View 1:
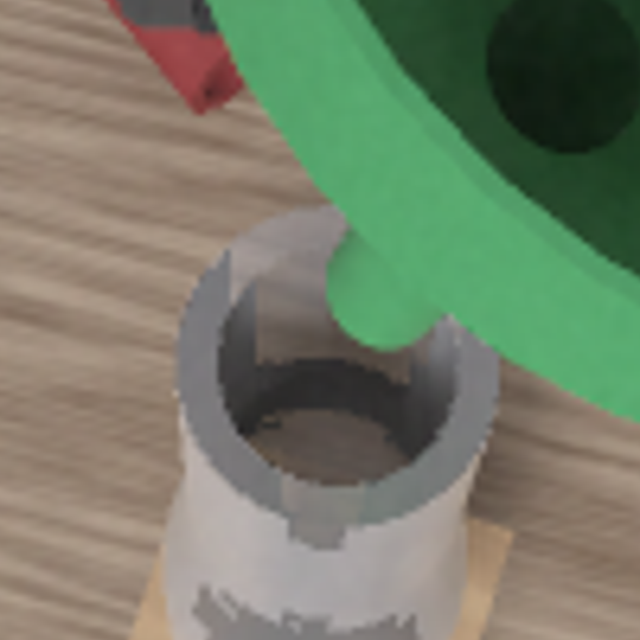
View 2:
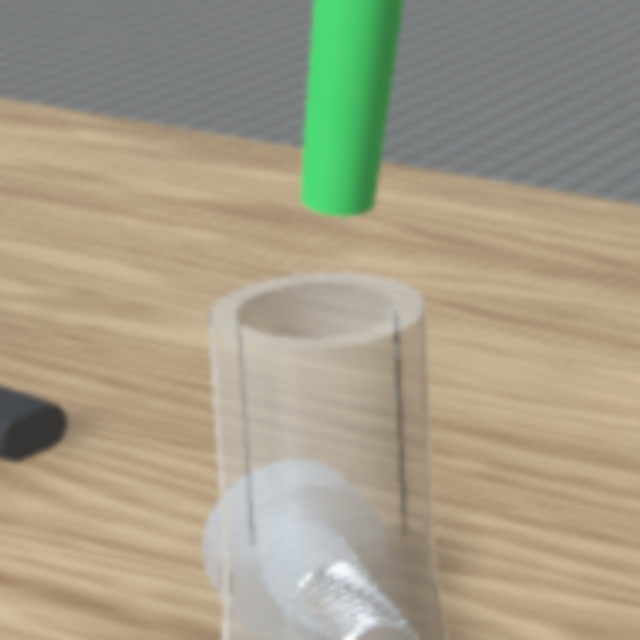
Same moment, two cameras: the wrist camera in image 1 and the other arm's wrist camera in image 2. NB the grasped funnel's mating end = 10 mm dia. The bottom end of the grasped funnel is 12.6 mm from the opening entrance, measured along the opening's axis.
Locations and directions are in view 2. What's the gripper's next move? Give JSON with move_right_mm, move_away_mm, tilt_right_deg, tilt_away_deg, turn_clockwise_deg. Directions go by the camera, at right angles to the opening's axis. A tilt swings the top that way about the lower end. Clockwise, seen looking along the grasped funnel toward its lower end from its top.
{"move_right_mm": -2.7, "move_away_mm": 0.0, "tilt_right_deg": -8, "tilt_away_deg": 8, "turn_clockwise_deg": 0}
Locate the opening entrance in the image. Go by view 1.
(338, 366)
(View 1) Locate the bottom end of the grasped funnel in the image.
(383, 287)
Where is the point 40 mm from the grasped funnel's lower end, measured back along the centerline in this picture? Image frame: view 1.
(572, 60)
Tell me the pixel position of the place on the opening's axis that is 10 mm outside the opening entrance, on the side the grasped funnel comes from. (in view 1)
(344, 317)
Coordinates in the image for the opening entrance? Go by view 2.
(317, 309)
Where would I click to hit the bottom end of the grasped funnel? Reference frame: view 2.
(338, 199)
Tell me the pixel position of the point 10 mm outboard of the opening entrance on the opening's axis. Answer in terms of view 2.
(313, 224)
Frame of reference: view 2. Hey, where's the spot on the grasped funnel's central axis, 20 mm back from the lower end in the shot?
(356, 31)
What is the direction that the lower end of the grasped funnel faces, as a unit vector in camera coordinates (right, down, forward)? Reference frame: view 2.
[-0.19, 0.89, 0.41]
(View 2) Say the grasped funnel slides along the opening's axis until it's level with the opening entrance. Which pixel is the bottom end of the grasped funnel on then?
(343, 307)
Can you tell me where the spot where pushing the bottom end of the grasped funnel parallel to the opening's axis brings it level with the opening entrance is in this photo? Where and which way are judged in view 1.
(373, 352)
